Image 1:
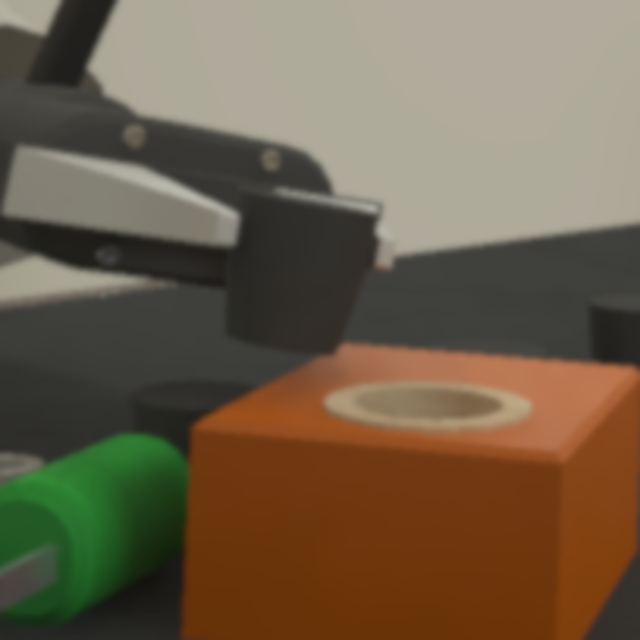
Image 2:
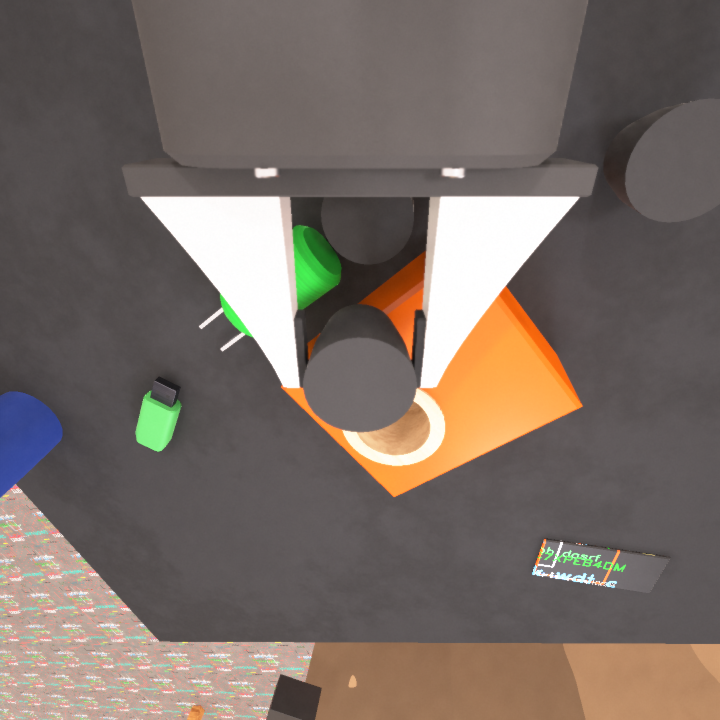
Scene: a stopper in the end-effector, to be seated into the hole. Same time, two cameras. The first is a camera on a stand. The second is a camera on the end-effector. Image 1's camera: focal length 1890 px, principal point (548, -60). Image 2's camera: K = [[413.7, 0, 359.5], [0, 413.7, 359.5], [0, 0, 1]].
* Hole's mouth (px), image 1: (428, 403)
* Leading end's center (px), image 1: (280, 343)
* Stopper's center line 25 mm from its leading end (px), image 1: (305, 218)
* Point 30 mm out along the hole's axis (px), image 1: (434, 240)
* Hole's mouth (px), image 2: (391, 426)
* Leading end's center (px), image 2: (360, 337)
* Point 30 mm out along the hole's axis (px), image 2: (381, 486)
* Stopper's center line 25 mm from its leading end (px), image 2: (360, 380)
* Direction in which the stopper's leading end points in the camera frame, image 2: [0.00, -0.50, 0.86]
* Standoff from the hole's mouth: 5 mm
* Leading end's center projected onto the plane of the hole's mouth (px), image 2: (362, 330)
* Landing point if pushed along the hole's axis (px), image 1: (279, 370)
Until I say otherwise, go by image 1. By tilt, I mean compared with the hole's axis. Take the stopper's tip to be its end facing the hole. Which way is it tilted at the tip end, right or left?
left
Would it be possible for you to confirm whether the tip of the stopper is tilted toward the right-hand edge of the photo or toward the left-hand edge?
It is tilted toward the left-hand edge.
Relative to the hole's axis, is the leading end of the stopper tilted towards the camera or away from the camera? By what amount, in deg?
Towards, 4 deg
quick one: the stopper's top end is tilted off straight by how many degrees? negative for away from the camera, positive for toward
-4°
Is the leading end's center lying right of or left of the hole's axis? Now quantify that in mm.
Left, 29 mm
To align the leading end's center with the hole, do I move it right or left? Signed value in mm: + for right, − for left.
29
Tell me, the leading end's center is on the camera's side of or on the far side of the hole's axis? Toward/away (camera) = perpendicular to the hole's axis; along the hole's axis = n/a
Far side
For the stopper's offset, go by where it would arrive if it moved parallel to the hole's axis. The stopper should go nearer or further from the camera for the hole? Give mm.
Nearer, 27 mm.
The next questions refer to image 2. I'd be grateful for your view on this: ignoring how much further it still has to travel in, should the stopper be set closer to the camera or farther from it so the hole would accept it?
farther
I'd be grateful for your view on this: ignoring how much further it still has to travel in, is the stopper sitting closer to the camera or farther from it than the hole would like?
closer
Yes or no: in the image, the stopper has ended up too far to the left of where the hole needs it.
Yes
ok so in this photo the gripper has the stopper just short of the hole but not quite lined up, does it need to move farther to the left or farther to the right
farther to the right
